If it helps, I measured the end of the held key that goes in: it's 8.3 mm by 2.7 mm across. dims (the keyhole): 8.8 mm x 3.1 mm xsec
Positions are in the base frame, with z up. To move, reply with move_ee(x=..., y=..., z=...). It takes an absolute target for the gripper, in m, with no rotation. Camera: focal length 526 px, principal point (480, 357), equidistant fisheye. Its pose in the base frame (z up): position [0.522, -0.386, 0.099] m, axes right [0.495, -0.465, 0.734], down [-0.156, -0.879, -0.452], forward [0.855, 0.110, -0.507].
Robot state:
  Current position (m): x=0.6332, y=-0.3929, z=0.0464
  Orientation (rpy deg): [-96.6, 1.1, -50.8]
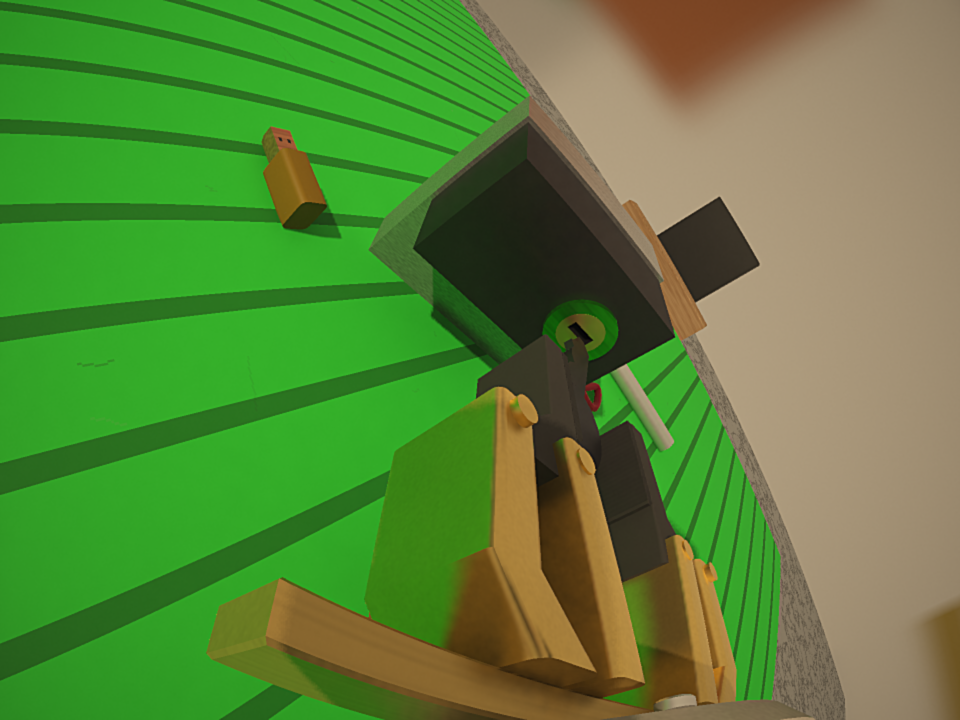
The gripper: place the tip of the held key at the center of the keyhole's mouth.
move_ee(x=0.6345, y=-0.3912, z=0.0479)

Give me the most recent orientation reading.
[-96.6, 1.1, -50.8]

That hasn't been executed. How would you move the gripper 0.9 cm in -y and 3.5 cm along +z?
move_ee(x=0.6332, y=-0.4019, z=0.0814)
